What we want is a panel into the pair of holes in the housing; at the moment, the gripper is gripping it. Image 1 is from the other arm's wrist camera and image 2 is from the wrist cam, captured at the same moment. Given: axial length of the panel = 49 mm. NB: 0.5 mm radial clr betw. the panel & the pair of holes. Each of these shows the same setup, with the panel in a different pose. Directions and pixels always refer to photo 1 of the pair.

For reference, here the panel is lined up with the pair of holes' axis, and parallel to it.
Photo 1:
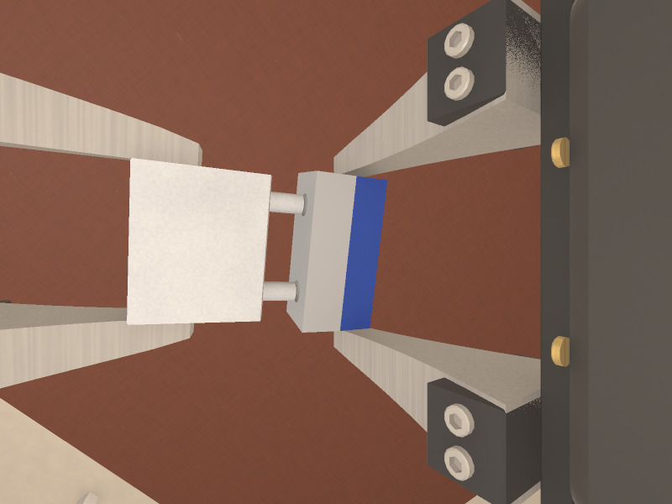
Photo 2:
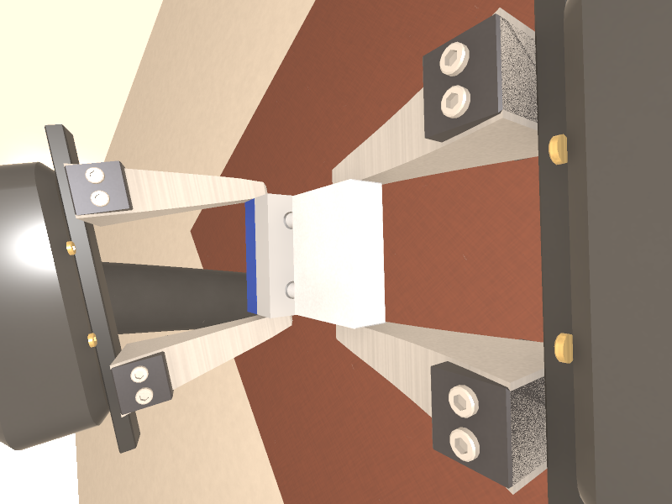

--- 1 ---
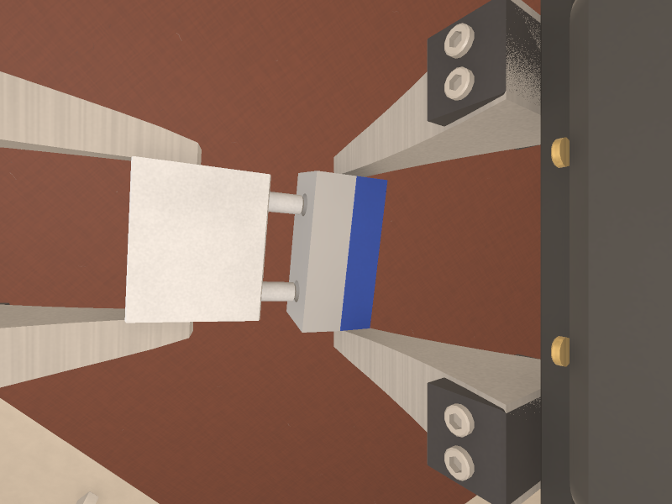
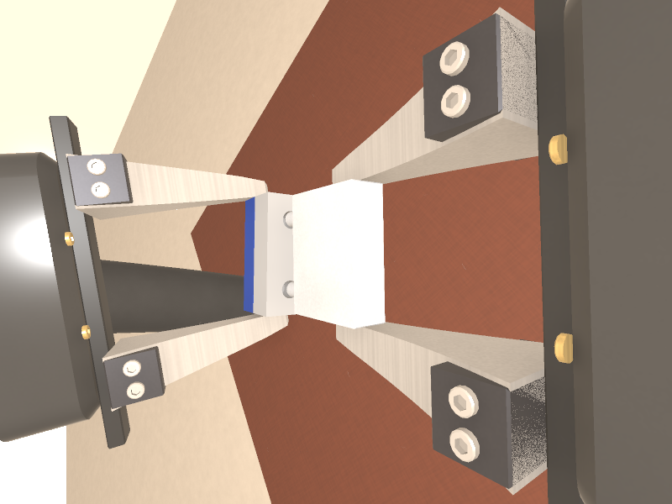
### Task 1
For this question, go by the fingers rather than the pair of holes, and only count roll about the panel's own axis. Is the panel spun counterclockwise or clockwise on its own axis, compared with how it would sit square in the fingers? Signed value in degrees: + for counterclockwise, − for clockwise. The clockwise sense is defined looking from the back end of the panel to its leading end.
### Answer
0

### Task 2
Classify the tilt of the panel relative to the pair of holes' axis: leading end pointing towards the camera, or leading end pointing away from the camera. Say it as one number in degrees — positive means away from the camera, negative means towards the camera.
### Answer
0

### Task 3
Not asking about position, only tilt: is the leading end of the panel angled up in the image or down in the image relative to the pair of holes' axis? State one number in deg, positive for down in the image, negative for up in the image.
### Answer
1

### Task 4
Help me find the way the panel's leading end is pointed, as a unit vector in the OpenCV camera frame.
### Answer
[0.93, 0.05, 0.37]

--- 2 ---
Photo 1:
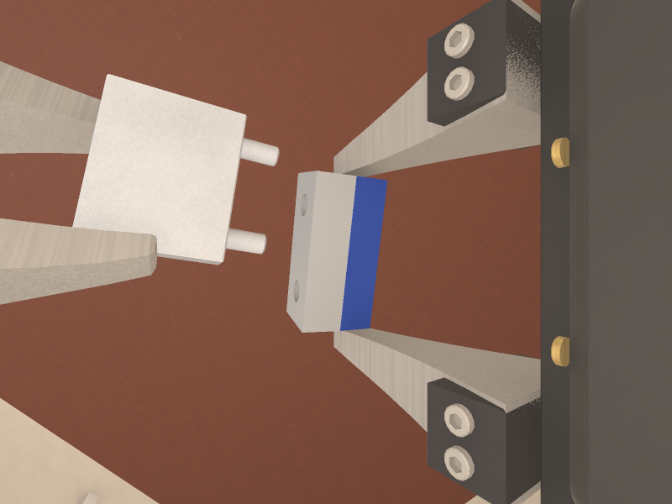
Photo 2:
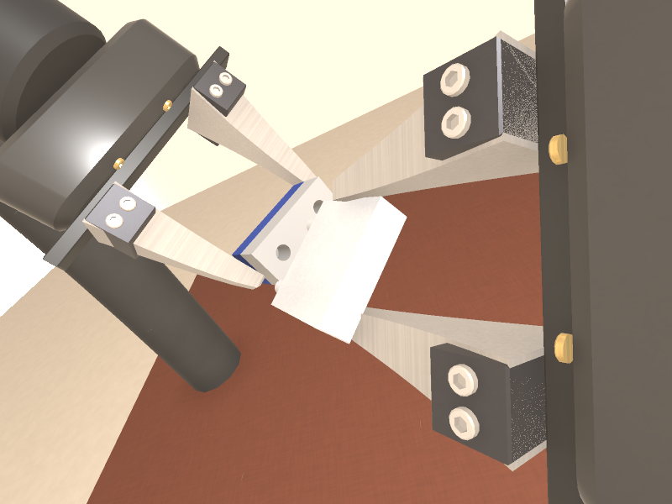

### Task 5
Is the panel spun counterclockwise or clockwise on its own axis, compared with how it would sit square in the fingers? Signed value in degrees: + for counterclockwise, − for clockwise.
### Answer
-29

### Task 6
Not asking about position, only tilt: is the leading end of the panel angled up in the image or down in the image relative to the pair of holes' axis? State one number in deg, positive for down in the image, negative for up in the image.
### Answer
7

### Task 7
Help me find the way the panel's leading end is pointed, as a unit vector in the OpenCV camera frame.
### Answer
[0.91, 0.16, 0.37]

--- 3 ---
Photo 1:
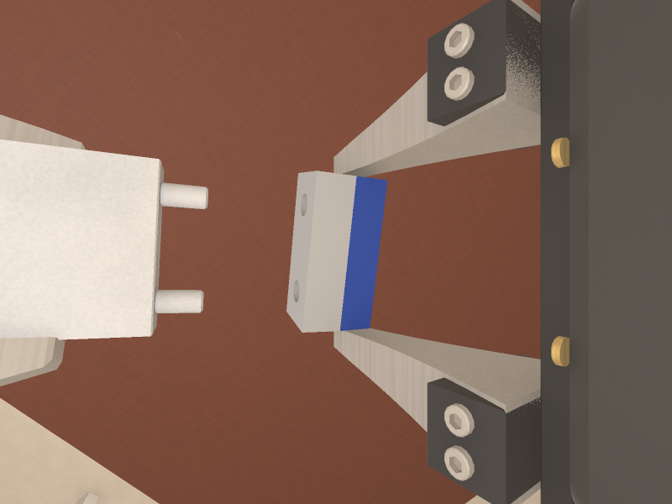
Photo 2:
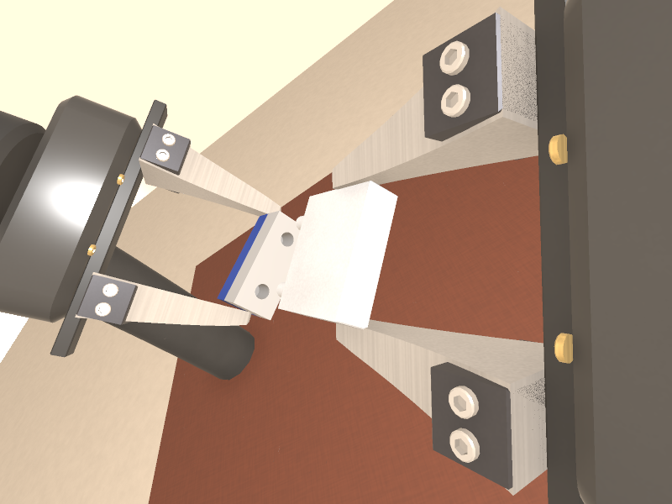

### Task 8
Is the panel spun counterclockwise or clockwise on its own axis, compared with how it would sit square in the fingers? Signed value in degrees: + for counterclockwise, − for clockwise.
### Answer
-19

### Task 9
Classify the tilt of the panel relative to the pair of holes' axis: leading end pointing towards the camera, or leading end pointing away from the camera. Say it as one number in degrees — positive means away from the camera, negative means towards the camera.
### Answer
0

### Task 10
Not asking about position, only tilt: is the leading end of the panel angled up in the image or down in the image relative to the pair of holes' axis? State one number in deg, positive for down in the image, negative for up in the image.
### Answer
0

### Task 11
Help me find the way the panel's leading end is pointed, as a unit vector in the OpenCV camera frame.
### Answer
[0.93, 0.04, 0.37]

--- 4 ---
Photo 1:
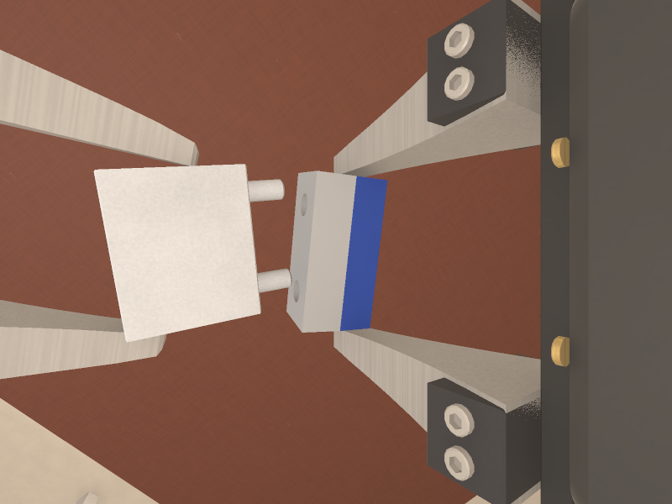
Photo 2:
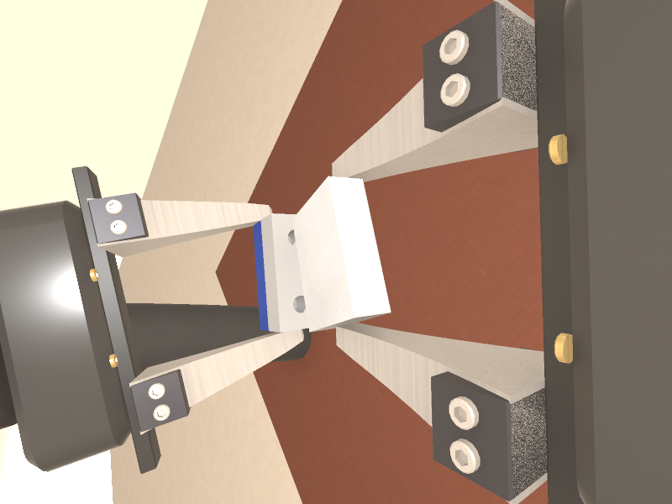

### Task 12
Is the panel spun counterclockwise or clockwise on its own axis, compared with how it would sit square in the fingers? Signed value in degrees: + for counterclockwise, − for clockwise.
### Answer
1

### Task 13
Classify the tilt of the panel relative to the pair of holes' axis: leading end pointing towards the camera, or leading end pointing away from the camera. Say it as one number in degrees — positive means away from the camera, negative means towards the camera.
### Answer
4

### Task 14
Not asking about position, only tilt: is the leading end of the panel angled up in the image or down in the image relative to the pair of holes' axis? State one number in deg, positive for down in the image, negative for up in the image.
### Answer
-10

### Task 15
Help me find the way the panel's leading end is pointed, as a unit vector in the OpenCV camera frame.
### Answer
[0.89, -0.14, 0.42]
